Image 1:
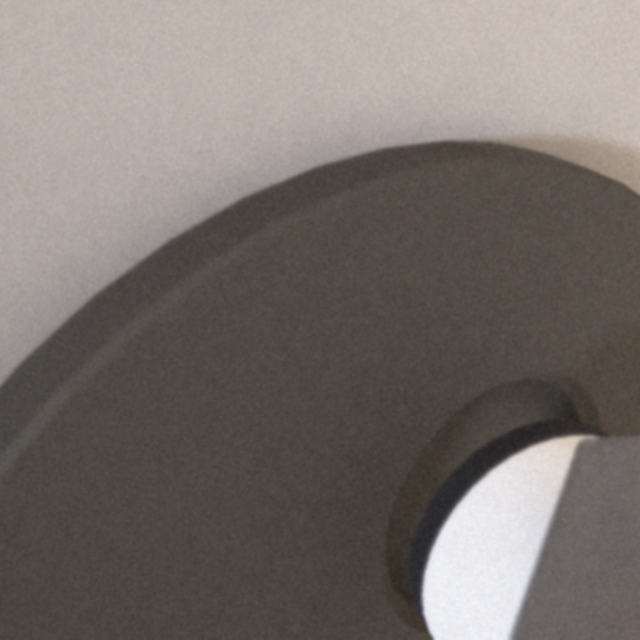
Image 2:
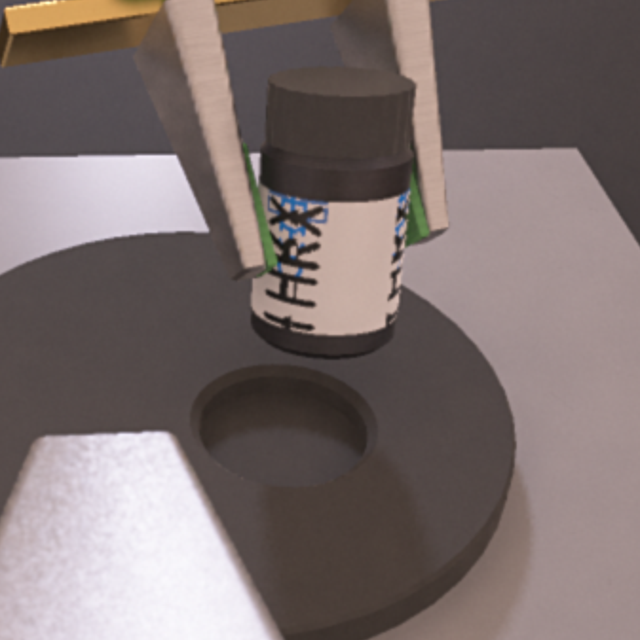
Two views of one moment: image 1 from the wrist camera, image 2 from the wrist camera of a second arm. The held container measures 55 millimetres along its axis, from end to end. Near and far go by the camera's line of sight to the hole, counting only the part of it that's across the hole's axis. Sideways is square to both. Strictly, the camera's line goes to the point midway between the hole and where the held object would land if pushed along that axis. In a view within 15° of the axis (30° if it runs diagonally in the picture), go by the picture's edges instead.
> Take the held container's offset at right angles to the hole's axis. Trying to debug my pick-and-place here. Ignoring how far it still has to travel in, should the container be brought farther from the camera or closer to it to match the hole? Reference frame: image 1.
Farther
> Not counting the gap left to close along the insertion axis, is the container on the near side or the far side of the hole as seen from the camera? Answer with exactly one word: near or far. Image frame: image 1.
near
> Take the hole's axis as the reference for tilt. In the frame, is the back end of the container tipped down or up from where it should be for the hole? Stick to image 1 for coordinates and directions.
down
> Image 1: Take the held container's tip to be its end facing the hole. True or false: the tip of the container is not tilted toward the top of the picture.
False
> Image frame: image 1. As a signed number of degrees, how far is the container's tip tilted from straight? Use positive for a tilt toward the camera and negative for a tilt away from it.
-11°
